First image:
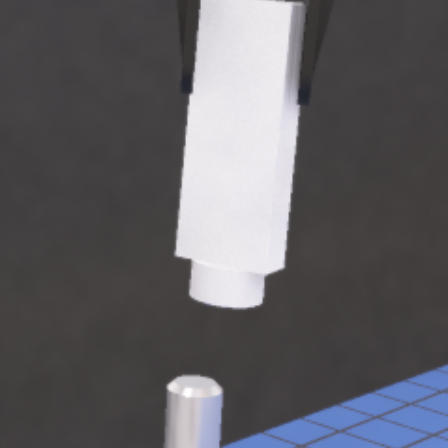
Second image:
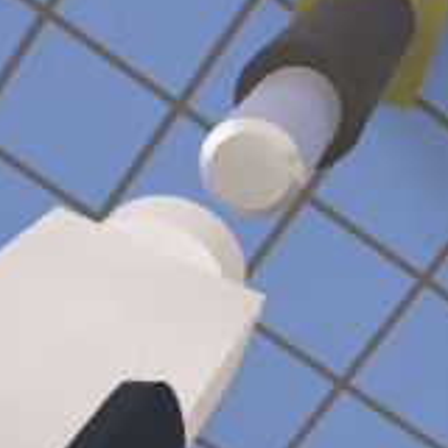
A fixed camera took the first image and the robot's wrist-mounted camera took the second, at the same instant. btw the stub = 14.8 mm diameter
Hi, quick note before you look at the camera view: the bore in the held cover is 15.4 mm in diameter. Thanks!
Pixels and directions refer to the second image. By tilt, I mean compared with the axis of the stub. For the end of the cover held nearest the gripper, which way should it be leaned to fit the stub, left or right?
right
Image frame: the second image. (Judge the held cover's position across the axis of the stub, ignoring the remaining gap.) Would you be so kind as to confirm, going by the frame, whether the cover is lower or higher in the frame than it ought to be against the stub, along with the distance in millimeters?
Lower, 7.5 mm
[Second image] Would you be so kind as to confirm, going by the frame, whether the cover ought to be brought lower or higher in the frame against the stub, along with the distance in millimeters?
Higher, 7.5 mm
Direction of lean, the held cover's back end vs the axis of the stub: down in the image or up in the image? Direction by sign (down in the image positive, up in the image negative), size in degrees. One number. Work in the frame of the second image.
0
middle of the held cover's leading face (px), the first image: (225,298)
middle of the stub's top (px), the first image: (195,382)
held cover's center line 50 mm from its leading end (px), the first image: (242,117)
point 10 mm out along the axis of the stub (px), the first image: (197,346)
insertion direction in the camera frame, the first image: [-0.04, 0.99, 0.10]
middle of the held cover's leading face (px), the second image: (169,268)
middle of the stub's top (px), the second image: (249,171)
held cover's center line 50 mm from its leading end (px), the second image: (27,426)
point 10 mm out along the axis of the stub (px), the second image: (235,189)
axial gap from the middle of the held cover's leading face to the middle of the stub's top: 21.7 mm
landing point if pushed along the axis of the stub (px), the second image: (205,222)
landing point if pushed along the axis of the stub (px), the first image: (221,375)
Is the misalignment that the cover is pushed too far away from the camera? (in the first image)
Yes
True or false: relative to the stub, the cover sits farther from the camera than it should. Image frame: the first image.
True
